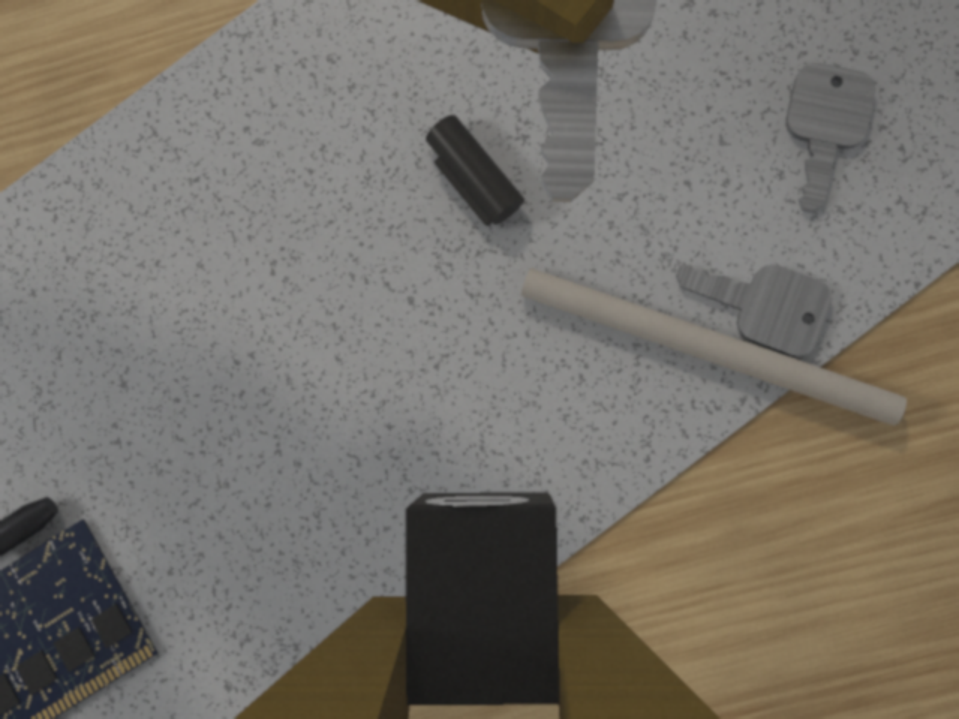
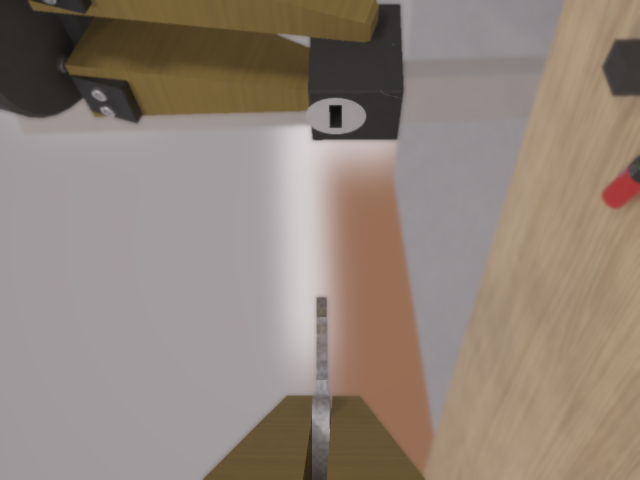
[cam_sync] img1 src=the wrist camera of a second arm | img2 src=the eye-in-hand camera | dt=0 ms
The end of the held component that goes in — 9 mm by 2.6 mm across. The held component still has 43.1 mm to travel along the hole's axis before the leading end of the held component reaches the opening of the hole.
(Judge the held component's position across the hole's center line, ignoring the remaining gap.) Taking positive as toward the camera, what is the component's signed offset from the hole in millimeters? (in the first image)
+3.0 mm

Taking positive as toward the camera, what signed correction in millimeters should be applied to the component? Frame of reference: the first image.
-3.0 mm

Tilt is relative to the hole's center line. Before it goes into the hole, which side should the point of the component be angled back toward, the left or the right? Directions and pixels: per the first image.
It should be angled back toward the right.

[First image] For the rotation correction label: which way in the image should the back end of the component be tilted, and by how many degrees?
Left, 3°

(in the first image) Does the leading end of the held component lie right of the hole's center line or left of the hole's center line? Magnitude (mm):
12.8 mm right

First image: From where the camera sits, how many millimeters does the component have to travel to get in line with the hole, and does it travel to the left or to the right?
12.8 mm, to the left

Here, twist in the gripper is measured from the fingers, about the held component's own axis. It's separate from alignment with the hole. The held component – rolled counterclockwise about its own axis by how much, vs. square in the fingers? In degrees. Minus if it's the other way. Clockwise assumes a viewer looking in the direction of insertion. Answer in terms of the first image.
0

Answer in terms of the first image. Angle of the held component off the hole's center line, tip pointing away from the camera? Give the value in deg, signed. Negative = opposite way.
-1
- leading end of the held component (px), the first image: [561, 200]
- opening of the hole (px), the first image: [477, 500]
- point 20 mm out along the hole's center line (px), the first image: [475, 362]
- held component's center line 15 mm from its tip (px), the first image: [565, 98]
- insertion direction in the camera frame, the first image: [0.01, 1.00, -0.05]
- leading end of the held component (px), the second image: [321, 298]
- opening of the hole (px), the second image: [335, 116]
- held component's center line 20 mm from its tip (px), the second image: [322, 382]
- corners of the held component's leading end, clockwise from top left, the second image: [316, 296], [327, 296], [327, 299], [316, 300]
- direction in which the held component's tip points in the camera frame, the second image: [-0.01, -0.93, 0.38]
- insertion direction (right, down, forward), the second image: [0.02, -0.91, 0.42]
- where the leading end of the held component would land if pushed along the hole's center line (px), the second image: [324, 145]
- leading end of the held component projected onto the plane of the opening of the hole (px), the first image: [566, 501]
